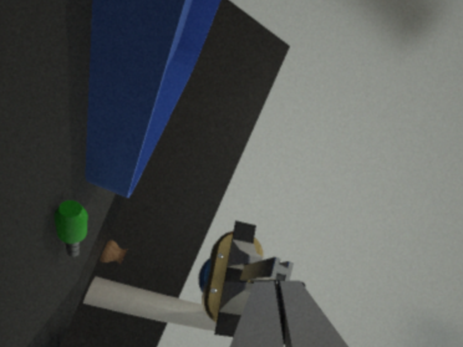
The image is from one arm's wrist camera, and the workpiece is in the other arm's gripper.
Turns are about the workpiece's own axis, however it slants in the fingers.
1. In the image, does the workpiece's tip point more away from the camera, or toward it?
Toward

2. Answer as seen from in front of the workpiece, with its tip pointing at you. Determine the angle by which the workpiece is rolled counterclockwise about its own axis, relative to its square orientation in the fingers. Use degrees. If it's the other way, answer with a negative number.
-7
